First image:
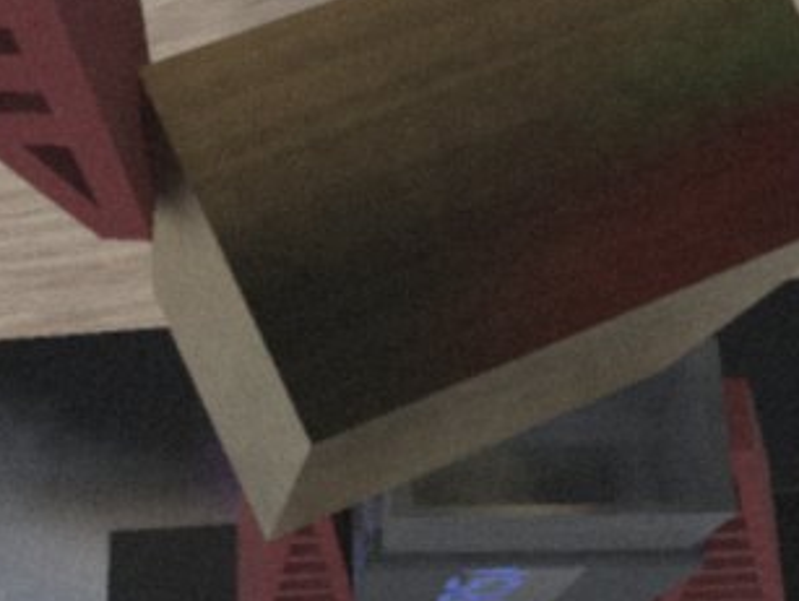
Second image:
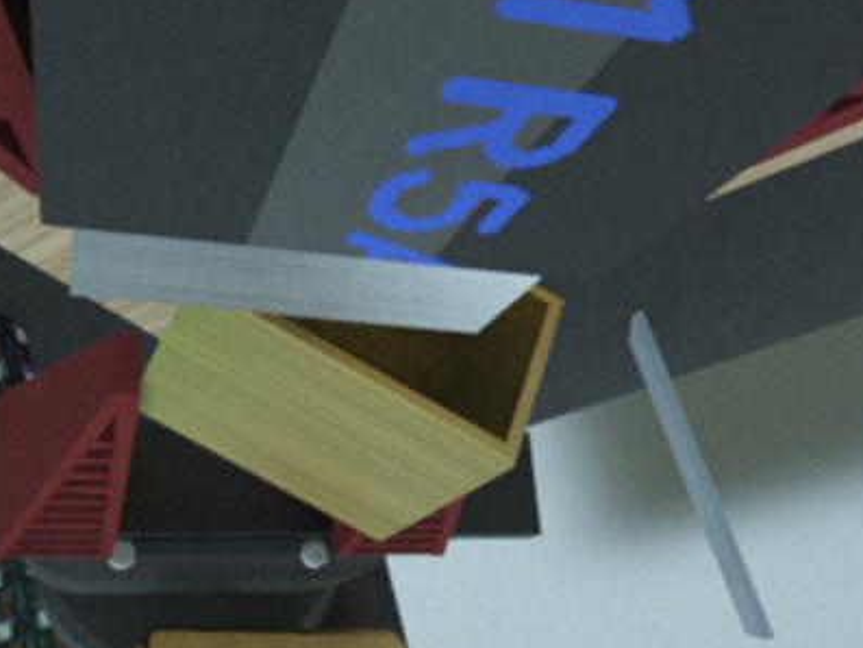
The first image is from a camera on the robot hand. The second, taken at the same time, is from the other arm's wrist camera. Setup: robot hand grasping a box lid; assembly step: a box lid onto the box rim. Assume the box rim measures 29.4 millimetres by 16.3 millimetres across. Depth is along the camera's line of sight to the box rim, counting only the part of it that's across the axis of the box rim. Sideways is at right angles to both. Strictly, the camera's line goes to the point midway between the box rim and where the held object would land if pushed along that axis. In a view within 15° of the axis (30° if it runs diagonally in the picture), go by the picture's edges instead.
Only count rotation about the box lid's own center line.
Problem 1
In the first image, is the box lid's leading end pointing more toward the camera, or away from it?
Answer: Away
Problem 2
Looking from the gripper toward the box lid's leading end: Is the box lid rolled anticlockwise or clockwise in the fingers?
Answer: Anticlockwise
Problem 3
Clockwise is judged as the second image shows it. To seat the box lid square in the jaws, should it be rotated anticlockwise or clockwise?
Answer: Anticlockwise
